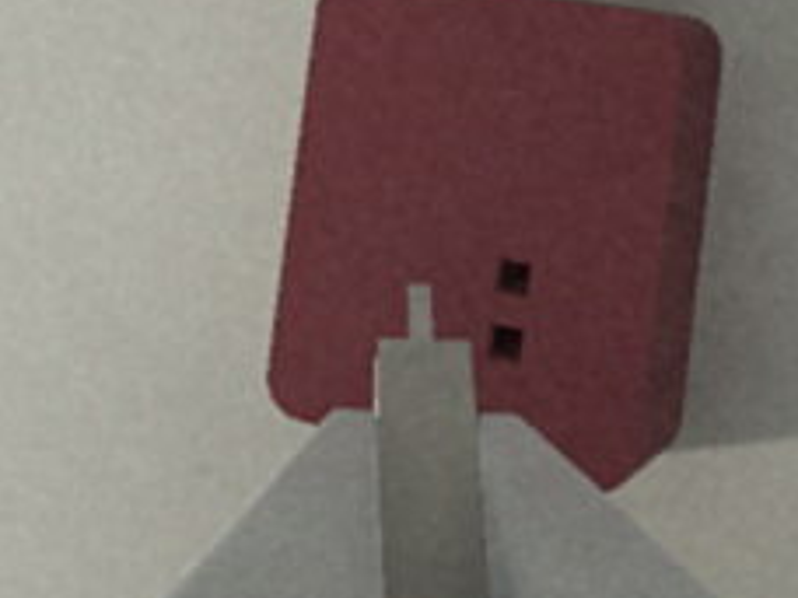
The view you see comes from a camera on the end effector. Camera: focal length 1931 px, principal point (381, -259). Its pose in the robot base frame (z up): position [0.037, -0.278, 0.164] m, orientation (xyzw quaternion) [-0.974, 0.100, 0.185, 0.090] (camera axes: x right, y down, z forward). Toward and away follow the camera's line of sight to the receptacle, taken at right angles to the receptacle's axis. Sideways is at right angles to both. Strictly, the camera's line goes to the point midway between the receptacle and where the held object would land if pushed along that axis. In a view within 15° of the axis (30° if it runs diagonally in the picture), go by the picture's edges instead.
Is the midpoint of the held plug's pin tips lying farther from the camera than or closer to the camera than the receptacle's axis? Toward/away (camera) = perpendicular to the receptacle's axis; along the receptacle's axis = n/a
farther
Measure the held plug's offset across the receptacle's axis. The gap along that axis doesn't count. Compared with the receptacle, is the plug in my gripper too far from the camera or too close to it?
It's too far from the camera.
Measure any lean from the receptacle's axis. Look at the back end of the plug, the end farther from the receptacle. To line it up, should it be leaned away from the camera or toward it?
Away
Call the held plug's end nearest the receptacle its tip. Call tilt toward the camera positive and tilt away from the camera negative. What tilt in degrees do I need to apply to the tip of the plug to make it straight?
+11°
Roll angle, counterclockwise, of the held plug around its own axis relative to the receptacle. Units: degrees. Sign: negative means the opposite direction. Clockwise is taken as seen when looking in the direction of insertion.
1
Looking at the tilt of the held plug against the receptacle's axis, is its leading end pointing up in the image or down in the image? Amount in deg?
31° up
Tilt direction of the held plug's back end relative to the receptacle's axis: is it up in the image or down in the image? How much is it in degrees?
31° down
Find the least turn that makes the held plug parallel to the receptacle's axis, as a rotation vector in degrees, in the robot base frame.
[-28, -16, 0]
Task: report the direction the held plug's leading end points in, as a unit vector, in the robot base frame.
[-0.27, 0.47, -0.84]
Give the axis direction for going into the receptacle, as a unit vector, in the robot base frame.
[0.00, 0.00, -1.00]
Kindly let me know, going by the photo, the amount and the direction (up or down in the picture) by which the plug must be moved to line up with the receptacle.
Down, 1.4 mm
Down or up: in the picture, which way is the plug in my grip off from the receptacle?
up
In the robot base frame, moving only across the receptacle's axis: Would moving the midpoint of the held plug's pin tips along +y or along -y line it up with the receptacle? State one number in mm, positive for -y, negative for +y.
1.0
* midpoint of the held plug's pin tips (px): (417, 325)
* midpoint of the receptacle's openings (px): (510, 309)
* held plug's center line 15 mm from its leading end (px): (421, 456)
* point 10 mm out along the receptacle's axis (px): (467, 327)
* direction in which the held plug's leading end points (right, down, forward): [0.00, -0.27, 0.96]
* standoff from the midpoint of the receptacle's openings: 14.8 mm
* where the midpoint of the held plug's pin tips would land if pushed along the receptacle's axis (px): (484, 299)
